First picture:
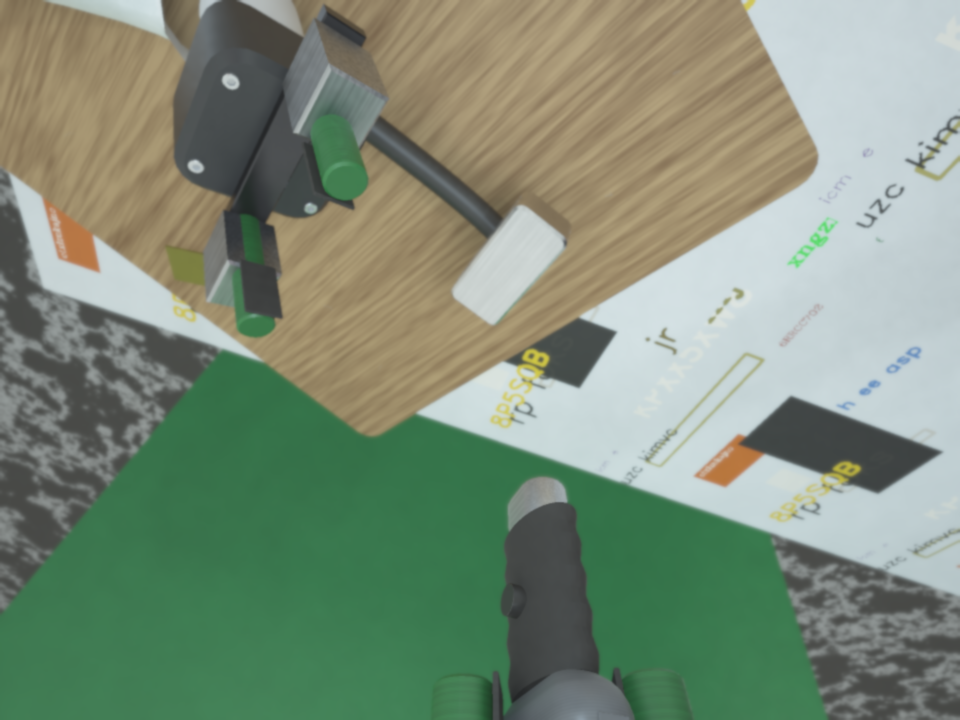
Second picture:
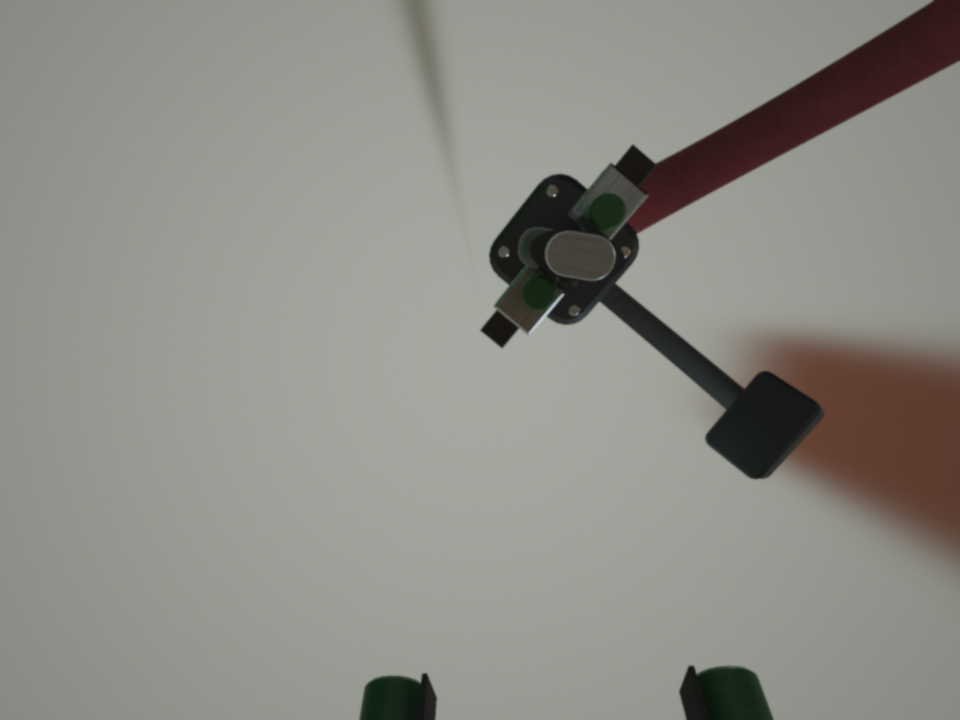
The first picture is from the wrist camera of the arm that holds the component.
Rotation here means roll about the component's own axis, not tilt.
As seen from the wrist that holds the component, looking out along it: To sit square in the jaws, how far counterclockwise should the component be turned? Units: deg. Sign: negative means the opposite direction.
30
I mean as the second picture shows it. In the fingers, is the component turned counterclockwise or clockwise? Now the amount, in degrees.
30 degrees counterclockwise
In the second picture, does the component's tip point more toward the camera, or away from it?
toward
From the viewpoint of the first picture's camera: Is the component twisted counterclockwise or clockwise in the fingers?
clockwise
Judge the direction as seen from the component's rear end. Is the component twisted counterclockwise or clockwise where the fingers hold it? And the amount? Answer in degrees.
30 degrees clockwise
